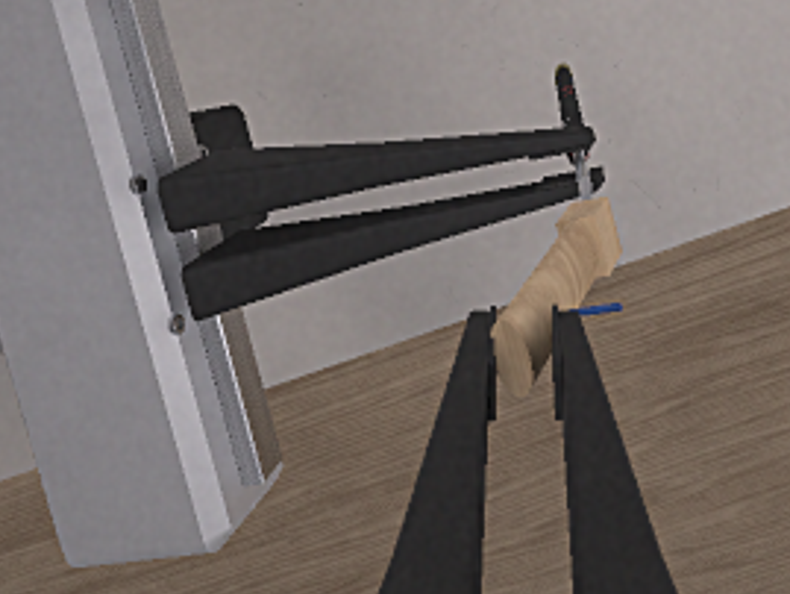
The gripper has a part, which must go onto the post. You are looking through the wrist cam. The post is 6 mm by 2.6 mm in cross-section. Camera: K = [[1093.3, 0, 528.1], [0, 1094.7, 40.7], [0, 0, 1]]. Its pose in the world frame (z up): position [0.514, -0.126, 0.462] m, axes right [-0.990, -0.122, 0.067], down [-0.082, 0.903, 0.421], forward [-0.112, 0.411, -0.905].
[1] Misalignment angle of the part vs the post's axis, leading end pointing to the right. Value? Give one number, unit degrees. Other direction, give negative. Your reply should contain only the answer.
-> 17
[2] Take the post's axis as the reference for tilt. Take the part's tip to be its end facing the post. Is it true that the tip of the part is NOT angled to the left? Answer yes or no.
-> yes
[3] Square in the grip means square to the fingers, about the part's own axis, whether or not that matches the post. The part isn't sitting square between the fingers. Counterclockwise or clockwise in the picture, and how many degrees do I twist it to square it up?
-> Clockwise, 15°
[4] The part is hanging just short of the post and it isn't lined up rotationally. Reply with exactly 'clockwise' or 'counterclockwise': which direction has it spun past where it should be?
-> counterclockwise
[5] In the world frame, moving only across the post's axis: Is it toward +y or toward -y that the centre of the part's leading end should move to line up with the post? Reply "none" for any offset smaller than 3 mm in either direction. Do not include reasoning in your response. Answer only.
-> none
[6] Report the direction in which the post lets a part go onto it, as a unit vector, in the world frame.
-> [-0.10, 0.29, -0.95]
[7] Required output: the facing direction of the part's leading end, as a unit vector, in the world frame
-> [-0.37, 0.19, -0.91]
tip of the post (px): (585, 189)
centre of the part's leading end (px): (596, 227)
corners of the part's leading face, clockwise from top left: (570, 202), (608, 195), (623, 252), (585, 258)
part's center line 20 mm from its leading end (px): (568, 271)
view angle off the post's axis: 15°
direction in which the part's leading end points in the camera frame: [0.28, -0.18, 0.94]
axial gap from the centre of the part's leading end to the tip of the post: 29.1 mm
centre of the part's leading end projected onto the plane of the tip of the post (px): (587, 184)
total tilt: 17°
